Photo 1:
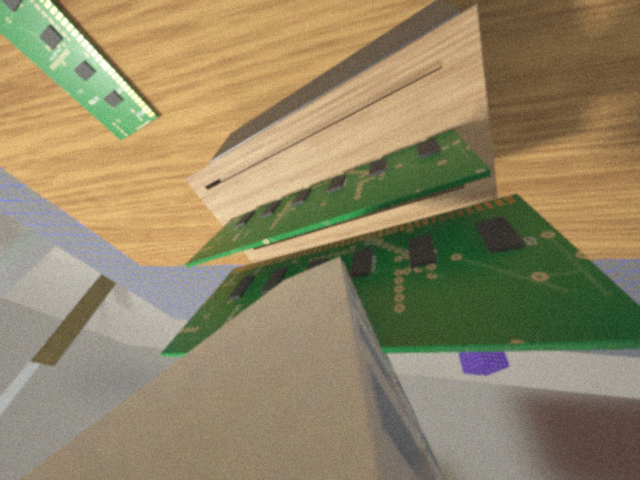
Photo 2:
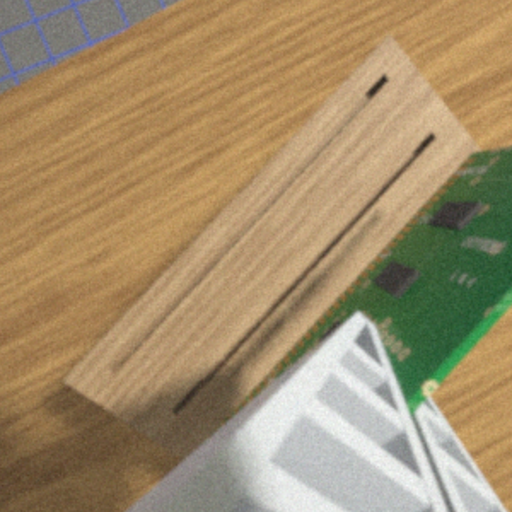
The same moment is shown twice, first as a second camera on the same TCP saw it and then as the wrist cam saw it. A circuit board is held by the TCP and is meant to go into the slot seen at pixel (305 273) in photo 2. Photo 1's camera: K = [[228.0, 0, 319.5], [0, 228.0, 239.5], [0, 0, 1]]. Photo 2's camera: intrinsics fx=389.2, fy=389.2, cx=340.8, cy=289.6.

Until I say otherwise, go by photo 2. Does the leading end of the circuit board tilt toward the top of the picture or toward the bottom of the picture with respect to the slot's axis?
Up
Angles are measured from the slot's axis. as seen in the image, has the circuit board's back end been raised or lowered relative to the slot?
it's been lowered.
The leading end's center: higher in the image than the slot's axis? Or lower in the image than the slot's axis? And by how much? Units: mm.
8.2 mm lower
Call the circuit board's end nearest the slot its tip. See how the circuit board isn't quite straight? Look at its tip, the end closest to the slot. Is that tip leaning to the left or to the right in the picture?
Left
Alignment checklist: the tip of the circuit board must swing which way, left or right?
right
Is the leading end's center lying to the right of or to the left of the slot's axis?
Left
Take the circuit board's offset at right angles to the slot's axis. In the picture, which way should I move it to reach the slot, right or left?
right
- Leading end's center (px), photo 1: x=335, y=243
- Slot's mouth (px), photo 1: x=335, y=224
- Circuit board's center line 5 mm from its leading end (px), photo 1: x=332, y=252
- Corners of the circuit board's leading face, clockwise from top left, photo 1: x=238, y=266, x=503, y=196, x=504, y=202, x=240, y=269
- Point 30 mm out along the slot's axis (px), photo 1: x=318, y=274
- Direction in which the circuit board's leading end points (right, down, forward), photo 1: [0.26, -0.55, 0.79]
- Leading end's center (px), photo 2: x=313, y=329
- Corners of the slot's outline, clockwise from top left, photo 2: x=426, y=137, x=431, y=143, x=183, y=409, x=176, y=405
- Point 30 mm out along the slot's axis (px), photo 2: x=327, y=297
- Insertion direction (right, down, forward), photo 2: [-0.22, -0.19, 0.96]
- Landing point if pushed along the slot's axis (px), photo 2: x=300, y=305
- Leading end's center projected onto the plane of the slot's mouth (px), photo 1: x=345, y=210
